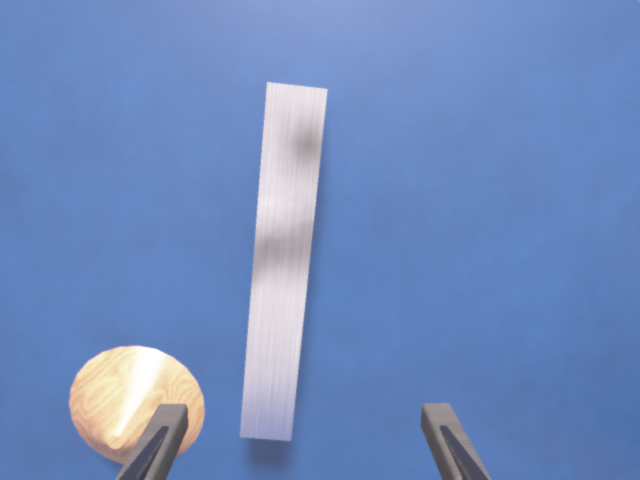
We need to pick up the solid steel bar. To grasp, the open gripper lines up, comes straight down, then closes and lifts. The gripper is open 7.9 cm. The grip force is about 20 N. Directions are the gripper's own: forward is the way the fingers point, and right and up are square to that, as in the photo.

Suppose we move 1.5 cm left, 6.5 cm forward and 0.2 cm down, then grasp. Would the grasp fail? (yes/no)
yes

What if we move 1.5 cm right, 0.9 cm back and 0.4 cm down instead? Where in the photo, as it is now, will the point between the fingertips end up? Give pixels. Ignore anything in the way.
[350, 443]

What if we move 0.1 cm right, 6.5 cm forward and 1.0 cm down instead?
[307, 355]
